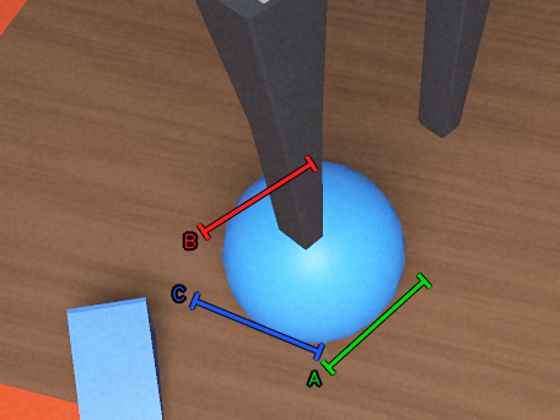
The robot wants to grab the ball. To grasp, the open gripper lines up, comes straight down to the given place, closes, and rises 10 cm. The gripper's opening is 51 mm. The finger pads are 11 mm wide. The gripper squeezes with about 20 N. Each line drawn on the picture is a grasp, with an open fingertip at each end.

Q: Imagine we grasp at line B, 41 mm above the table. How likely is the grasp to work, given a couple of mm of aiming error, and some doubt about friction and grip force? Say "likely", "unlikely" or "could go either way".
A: unlikely
